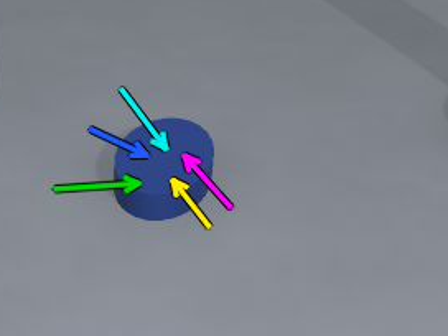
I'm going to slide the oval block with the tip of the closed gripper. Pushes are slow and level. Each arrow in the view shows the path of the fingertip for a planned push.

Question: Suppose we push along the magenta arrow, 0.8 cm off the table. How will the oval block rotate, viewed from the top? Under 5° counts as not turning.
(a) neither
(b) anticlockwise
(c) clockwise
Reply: b
